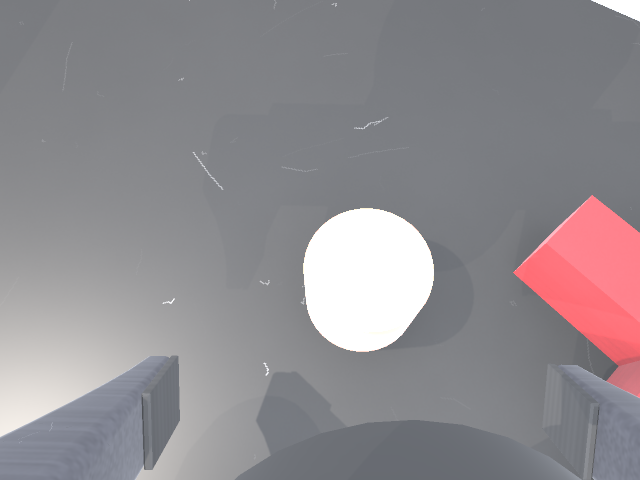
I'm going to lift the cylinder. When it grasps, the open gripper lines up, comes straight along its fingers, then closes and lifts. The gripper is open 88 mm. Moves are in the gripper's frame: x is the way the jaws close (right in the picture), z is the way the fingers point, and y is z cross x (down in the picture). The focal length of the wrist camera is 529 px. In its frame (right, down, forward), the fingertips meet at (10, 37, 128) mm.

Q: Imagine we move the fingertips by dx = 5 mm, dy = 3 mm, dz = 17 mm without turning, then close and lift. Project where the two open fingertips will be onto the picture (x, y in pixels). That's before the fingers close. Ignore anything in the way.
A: (215, 372) and (536, 379)

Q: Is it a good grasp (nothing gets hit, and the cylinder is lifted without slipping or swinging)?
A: No
